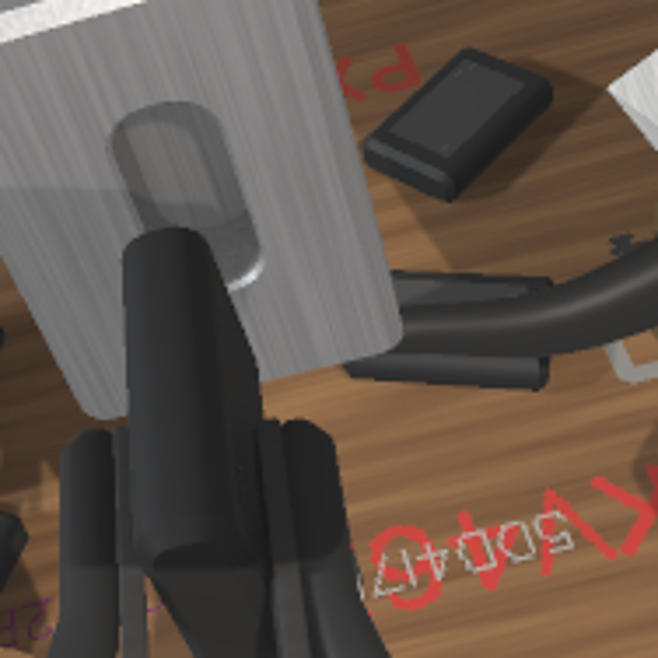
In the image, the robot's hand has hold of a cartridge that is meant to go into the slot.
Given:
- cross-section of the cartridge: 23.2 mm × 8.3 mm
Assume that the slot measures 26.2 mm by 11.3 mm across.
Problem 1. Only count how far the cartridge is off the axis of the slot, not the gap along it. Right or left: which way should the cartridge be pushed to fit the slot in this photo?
It should be pushed to the right.
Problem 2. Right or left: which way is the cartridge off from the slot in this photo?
It's off to the left.
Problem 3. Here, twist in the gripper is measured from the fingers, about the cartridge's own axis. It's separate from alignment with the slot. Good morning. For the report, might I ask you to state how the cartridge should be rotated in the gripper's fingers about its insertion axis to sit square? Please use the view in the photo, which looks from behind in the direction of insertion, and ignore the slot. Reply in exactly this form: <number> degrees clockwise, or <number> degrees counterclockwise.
17 degrees clockwise
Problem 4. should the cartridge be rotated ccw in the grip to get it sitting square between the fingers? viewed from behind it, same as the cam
no
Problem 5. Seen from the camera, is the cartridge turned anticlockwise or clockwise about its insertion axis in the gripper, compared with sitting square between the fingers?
Anticlockwise
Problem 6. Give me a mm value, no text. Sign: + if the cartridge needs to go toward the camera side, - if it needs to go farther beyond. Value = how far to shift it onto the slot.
-2
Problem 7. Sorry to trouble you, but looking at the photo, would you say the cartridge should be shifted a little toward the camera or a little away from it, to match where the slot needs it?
away
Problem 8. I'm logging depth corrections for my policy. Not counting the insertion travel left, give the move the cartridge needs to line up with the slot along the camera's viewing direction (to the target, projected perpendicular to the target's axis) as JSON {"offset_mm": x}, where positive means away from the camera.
{"offset_mm": 2}
